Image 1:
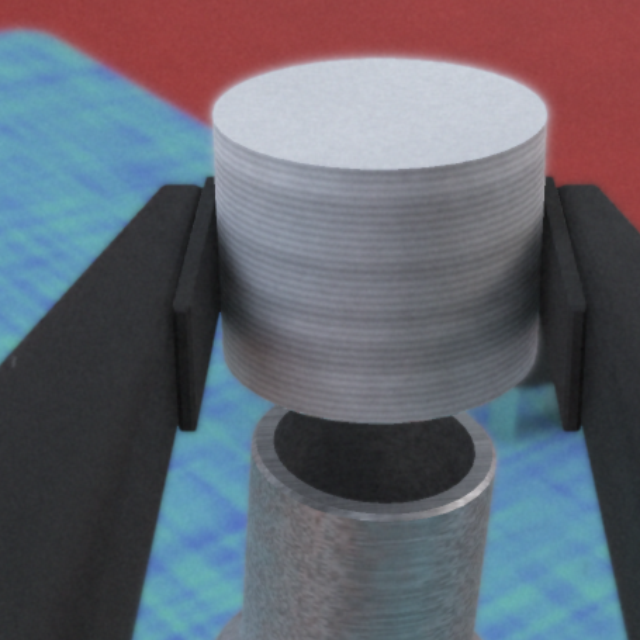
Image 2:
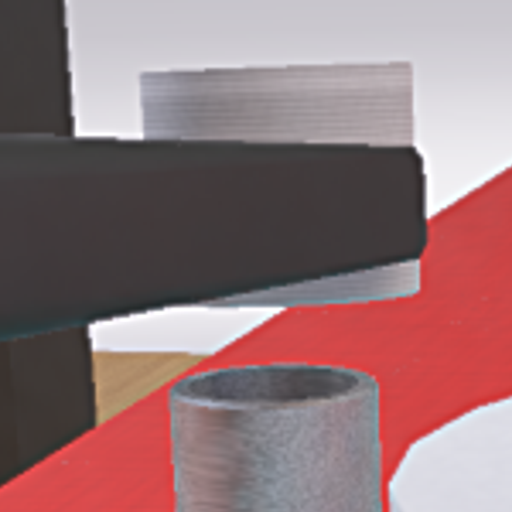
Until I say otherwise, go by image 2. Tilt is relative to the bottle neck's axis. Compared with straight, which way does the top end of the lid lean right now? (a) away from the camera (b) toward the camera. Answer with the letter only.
a

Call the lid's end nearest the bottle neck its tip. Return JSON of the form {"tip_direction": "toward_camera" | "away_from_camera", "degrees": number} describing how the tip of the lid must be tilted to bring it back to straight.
{"tip_direction": "away_from_camera", "degrees": 5}

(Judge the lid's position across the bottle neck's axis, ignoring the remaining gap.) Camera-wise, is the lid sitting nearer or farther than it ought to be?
farther

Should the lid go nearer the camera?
Yes

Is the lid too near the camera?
No

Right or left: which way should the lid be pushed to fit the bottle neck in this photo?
It should be pushed to the left.

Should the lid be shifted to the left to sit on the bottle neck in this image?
Yes
